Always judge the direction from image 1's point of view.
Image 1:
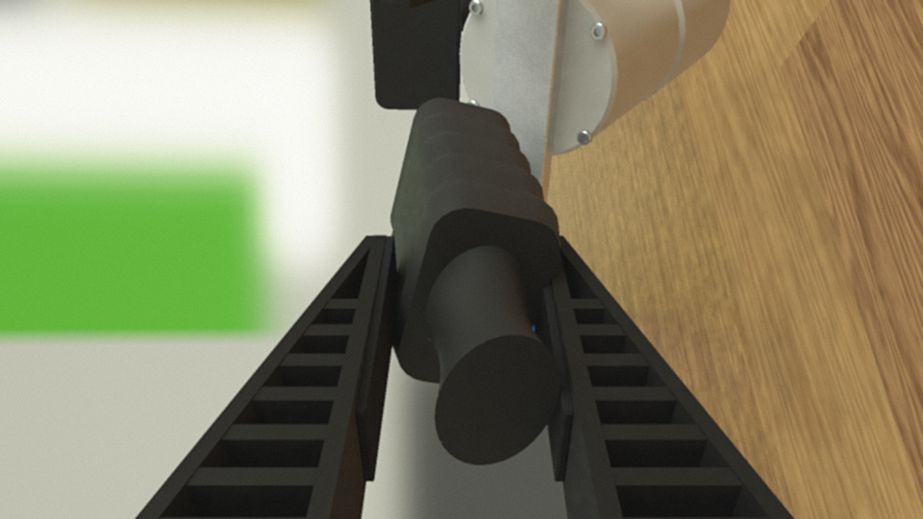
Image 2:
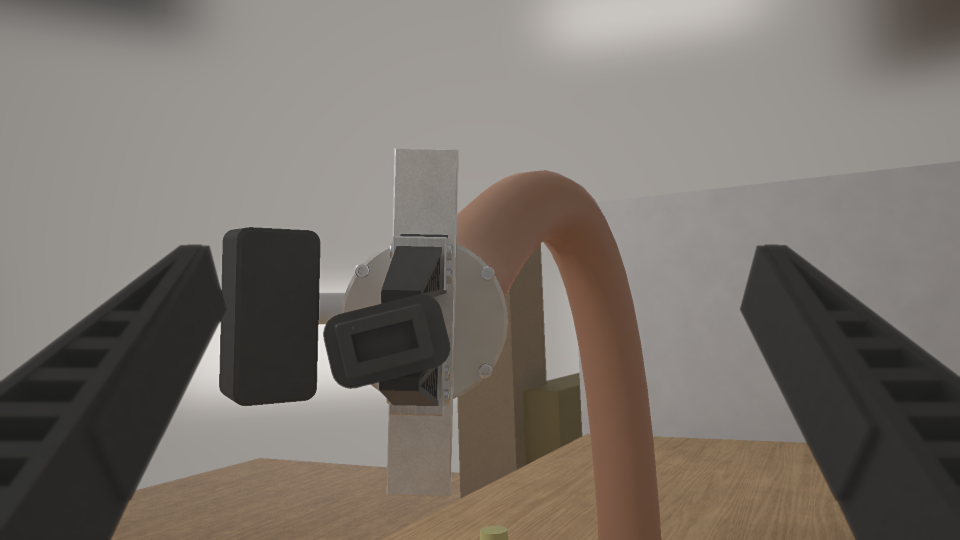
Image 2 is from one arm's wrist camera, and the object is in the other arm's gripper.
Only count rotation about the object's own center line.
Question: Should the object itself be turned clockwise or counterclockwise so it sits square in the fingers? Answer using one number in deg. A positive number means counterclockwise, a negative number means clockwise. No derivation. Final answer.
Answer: +15

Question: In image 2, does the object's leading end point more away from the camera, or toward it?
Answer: toward

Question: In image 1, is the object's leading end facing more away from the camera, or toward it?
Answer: away

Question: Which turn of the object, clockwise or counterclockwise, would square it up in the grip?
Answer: counterclockwise
